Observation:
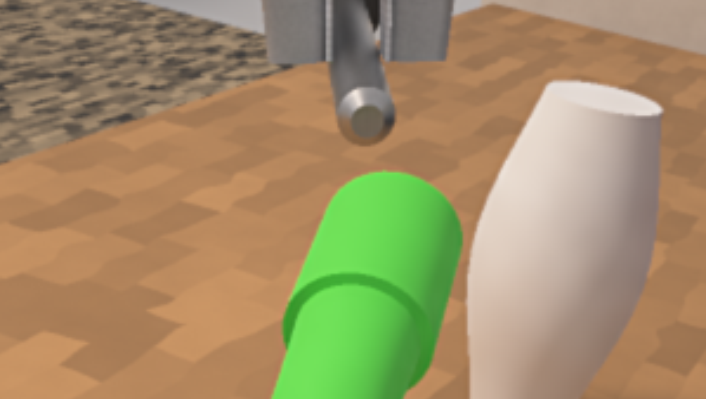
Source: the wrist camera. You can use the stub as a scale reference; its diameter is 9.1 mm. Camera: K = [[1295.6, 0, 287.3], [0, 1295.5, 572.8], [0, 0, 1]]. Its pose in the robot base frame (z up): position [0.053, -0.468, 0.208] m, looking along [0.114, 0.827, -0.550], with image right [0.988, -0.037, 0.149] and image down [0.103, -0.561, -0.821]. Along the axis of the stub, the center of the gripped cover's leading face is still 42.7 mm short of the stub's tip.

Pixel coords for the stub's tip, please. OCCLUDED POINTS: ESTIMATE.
[367, 121]
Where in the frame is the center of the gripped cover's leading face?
[392, 235]
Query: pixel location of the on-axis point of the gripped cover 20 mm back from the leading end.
[361, 327]
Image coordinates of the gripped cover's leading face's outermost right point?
[462, 228]
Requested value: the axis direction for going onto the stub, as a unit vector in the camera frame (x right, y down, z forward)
[-0.03, -0.61, 0.79]
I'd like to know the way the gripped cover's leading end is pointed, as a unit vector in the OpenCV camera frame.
[0.23, -0.71, 0.67]
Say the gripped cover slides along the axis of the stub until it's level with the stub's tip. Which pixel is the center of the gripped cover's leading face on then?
[367, 121]
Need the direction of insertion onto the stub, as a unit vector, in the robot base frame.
[0.00, 1.00, 0.06]
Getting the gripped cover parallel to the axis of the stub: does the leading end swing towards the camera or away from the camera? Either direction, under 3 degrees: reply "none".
Away
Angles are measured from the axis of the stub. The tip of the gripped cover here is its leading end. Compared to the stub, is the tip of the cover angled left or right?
Right.
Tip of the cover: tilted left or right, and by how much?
Right by 17°
